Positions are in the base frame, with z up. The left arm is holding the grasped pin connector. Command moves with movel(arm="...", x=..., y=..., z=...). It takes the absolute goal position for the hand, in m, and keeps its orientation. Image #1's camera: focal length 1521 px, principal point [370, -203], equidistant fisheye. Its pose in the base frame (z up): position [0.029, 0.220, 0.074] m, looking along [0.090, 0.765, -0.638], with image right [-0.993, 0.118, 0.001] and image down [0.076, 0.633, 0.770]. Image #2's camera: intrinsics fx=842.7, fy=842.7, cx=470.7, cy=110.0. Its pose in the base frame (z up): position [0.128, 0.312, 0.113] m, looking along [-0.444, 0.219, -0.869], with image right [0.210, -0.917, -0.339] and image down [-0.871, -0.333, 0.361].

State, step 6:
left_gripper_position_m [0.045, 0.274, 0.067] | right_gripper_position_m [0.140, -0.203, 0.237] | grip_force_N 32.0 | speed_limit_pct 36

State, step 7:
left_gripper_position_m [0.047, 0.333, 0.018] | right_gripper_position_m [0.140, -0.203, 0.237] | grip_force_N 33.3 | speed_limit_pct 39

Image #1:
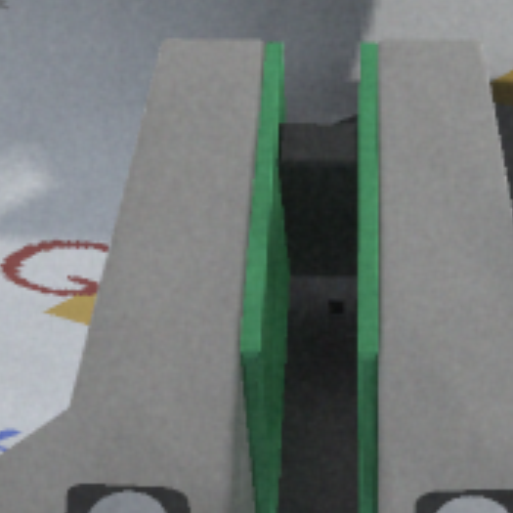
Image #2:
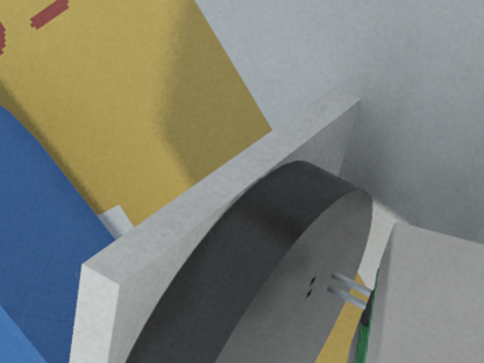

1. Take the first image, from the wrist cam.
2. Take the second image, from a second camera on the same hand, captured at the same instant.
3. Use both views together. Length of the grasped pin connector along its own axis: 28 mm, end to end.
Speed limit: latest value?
39%
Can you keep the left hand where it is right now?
movel(arm="left", x=0.047, y=0.333, z=0.018)
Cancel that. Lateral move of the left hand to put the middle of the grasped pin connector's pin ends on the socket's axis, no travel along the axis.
movel(arm="left", x=0.045, y=0.333, z=0.019)
